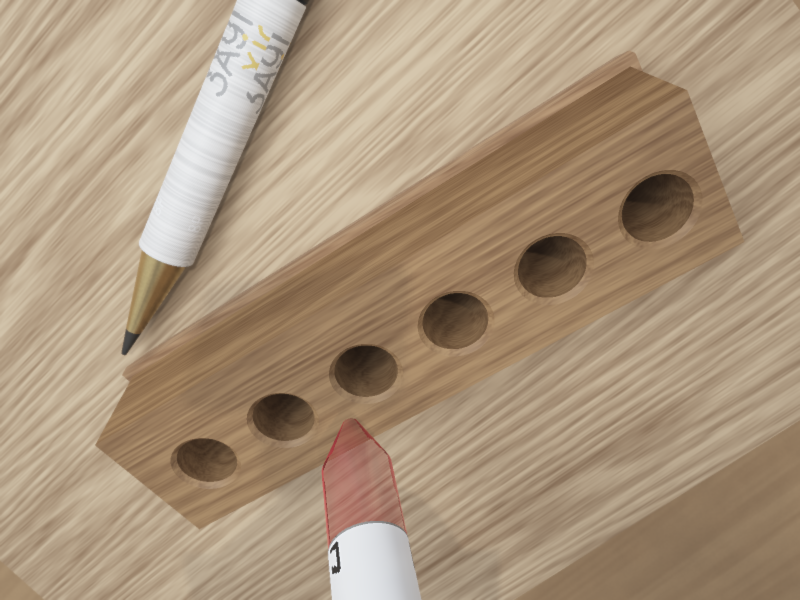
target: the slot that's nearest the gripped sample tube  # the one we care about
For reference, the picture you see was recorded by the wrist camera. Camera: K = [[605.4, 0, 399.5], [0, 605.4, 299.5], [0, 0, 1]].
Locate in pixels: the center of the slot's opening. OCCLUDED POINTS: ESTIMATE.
(366, 374)
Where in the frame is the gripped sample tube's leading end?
(350, 424)
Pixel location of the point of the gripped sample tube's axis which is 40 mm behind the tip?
(371, 565)
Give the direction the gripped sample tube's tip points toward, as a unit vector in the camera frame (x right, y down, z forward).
[-0.17, -0.54, 0.82]
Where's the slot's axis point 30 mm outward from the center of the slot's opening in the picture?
(366, 450)
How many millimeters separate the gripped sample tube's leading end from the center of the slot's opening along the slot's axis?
18.8 mm
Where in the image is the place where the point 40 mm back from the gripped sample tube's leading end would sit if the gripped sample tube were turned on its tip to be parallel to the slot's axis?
(346, 560)
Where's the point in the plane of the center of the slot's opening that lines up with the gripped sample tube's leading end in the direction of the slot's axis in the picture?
(351, 379)
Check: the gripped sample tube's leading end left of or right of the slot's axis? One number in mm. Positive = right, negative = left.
-4.1
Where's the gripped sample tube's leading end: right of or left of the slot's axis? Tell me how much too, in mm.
Left, 4.1 mm
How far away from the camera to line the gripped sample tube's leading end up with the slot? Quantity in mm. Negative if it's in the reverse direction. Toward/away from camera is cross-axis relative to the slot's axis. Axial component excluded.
-1.6
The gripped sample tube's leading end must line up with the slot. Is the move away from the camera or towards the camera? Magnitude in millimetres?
Towards, 1.6 mm
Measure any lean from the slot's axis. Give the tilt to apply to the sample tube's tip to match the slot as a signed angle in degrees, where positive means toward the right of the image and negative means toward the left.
+7°
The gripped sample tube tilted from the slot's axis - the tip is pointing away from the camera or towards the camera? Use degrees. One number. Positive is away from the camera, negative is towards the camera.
-3
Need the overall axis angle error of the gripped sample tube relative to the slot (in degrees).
8 deg
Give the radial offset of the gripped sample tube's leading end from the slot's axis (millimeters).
4.4 mm
